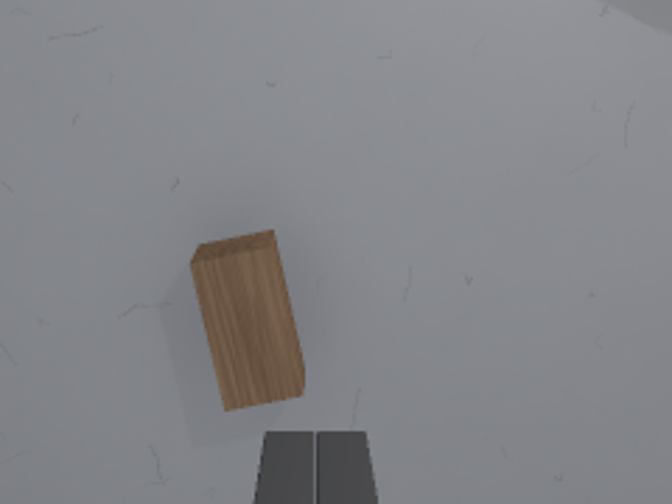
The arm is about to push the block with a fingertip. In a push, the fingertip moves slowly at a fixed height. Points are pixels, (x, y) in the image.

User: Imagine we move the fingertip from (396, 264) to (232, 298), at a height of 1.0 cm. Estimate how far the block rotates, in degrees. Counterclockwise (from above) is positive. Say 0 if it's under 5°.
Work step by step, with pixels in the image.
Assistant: In the image, it goes mostly left.
The center of mass is at (249, 318).
The push's line passes above the center of mass.
Pushing left, above the center of mass, turns it counterclockwise.
Answer: 45
